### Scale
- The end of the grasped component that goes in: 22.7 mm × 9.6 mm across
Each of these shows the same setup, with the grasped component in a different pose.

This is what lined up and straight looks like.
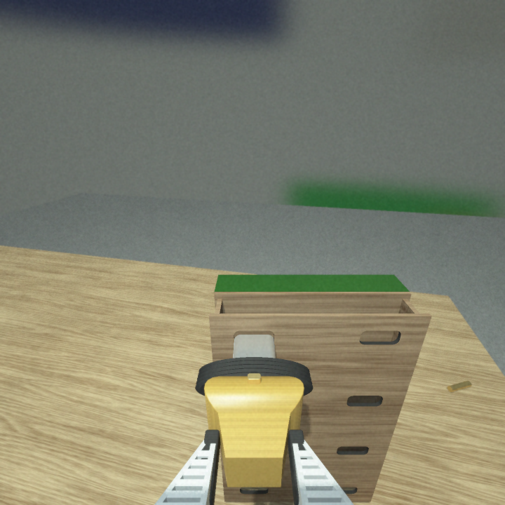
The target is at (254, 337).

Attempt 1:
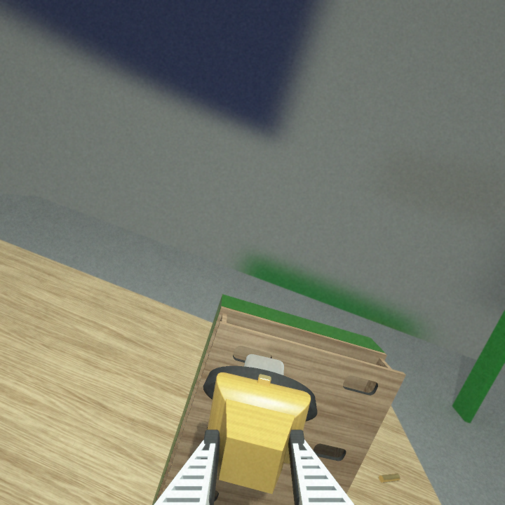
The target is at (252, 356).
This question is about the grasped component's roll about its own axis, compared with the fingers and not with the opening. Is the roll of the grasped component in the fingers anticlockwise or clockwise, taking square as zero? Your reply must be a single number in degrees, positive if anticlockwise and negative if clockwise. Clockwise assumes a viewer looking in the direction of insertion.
-10.5

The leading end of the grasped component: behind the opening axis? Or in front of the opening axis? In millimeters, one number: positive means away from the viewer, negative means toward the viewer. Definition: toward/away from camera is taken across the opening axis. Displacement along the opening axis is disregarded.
2.8

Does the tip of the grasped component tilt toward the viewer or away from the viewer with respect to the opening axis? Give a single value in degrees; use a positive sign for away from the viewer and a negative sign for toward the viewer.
5.1

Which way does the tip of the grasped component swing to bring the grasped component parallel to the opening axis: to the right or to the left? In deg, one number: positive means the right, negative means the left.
-10.1
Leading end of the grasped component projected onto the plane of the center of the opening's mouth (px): (263, 359)

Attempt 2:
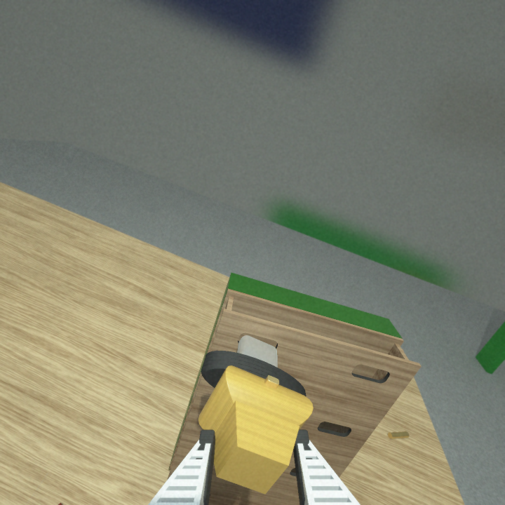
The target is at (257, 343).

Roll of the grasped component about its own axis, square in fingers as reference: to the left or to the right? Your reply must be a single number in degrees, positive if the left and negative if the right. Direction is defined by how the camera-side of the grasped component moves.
-25.9

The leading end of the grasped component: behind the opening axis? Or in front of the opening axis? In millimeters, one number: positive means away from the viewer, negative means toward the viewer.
-0.2

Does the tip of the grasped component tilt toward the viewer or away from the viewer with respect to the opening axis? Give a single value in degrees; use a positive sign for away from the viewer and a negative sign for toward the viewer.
2.5

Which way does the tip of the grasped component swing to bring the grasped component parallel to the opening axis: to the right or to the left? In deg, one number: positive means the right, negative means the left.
-1.4
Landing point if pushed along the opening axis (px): (257, 343)

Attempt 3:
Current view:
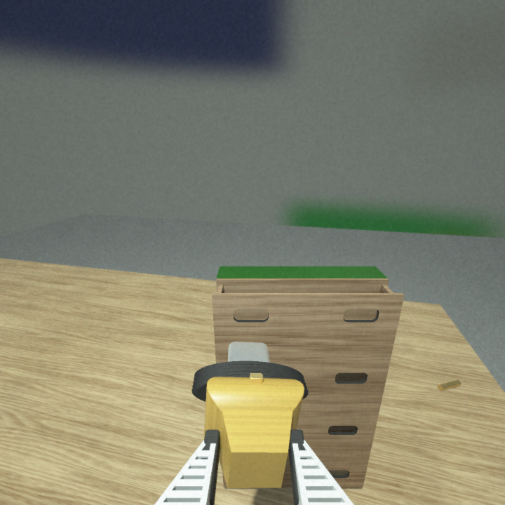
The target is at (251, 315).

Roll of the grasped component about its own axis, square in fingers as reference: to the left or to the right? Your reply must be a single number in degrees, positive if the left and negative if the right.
-5.8

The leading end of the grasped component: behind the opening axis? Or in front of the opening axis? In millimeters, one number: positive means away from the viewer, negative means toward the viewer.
4.8

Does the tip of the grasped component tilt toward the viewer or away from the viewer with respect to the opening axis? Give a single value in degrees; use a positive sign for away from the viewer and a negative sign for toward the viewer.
1.6

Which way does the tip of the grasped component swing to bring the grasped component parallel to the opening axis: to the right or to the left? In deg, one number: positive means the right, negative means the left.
3.9
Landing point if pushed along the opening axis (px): (248, 321)

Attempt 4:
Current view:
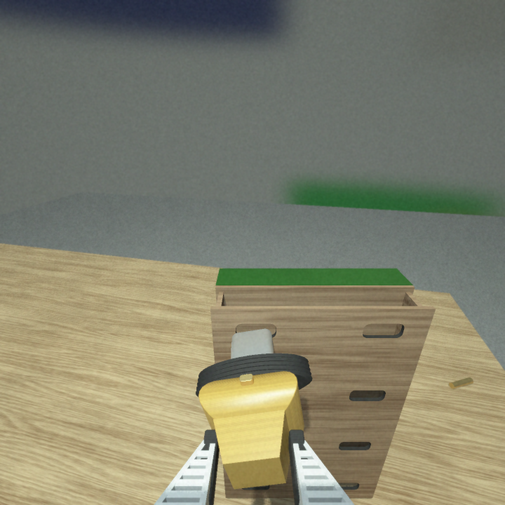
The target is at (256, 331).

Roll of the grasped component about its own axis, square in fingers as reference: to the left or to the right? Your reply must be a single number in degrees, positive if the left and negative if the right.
10.1

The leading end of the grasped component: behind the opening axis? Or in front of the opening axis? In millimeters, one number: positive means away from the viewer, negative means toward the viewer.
1.6

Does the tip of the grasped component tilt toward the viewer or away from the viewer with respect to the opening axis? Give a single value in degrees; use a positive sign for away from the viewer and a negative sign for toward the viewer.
-3.0

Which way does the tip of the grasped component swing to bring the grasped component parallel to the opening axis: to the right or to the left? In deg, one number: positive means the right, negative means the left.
1.4
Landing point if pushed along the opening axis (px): (252, 333)

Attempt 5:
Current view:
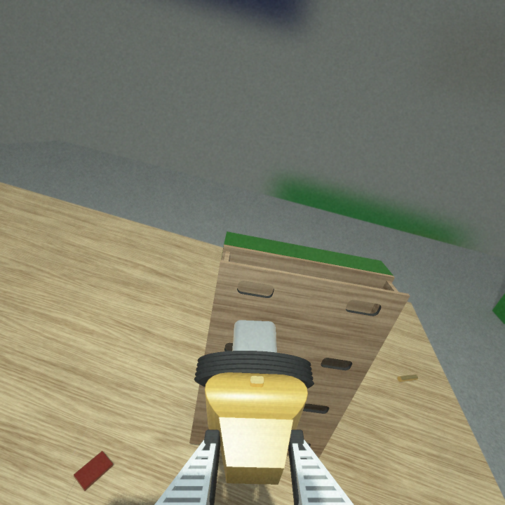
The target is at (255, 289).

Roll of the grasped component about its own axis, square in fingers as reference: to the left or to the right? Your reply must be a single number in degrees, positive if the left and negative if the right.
-3.5

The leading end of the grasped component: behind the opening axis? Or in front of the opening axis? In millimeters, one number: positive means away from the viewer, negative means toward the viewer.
3.8

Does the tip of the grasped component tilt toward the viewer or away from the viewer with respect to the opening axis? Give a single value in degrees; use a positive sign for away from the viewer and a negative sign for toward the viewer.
-9.3

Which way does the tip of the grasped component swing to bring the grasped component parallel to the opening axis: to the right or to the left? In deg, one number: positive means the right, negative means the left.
-0.3
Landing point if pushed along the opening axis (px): (254, 294)

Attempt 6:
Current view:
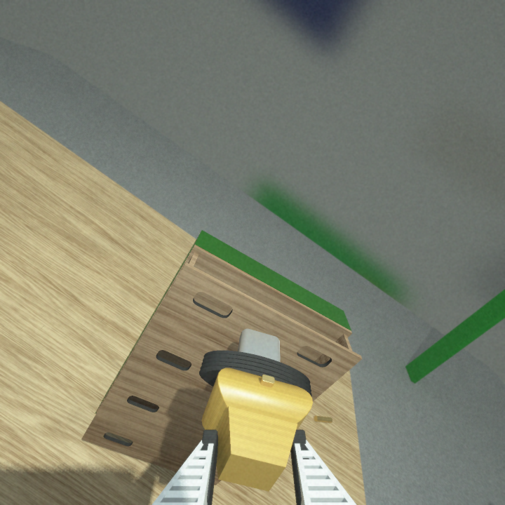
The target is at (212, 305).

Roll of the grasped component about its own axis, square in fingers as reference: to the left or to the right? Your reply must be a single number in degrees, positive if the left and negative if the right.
-17.4

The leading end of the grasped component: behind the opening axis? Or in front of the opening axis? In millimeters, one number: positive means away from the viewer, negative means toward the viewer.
12.4

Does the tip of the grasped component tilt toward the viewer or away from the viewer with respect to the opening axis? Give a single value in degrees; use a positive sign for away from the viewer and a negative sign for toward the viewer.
0.3

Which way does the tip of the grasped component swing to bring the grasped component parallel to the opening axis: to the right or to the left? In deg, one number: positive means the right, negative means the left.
-2.1
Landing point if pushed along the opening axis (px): (259, 327)

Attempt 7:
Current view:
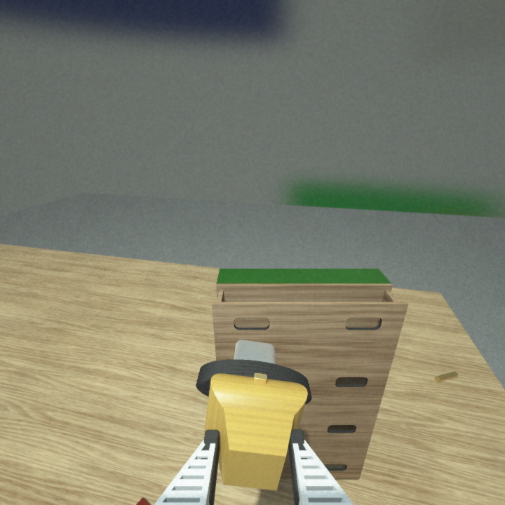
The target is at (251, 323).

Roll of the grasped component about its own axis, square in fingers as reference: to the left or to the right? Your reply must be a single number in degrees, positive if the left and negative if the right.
-8.7

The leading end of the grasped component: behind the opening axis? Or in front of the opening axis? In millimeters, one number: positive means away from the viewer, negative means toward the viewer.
-0.9

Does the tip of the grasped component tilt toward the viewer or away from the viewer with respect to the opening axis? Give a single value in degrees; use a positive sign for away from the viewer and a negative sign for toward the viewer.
5.4

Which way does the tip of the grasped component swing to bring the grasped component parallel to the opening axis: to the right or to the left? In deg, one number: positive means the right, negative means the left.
-0.4
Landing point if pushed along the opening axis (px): (254, 322)
